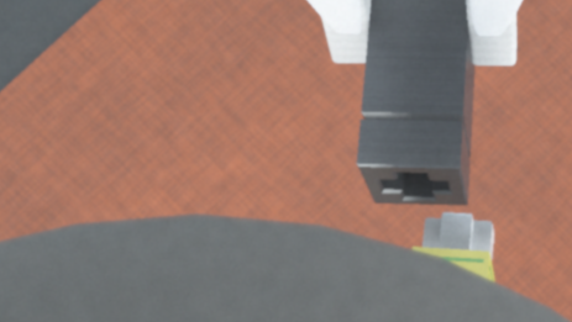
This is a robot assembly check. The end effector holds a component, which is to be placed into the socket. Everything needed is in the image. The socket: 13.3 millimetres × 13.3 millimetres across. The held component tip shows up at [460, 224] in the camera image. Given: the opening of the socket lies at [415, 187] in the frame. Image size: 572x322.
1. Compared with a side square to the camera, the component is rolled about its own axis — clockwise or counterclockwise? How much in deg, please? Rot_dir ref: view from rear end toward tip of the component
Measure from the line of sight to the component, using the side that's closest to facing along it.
6° counterclockwise

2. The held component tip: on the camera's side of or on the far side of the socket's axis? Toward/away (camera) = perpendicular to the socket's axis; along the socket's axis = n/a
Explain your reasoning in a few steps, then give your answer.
Tip at [460, 224], socket at [415, 187]
Gap along the axis ≈ 7.8 mm
Pushed straight in, it lands at [462, 187]
Its miss has a component of 2.9 px towards the camera
Scale that way ≈ 1.92 px/mm
Offset = 2.9 / 1.92 = 1.5 mm
Answer: camera's side

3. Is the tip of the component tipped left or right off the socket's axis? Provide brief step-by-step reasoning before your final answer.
Tip at [460, 224]
10 mm back along its center line: [455, 273]
If it were straight, that would be at [457, 272]
The difference has a component of 1.8 px left
At about 5.21 px/mm, that's 1.8 / 5.21 = 0.3 mm
Its rear end leans asin(0.3 / 10) = 2° that way, so its tip points right
Answer: right
